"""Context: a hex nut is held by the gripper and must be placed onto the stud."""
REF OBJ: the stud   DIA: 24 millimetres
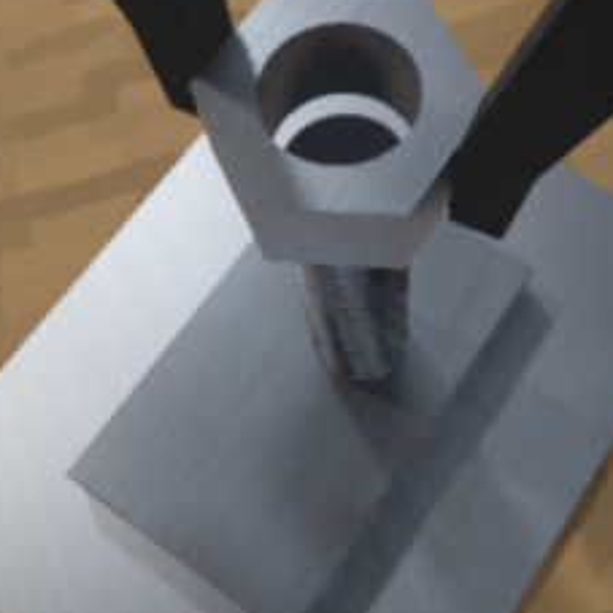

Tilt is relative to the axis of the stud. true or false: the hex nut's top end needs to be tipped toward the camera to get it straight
false
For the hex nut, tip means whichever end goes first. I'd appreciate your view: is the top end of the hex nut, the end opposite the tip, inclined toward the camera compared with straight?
Yes
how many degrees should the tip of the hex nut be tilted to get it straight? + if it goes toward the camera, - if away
+2°
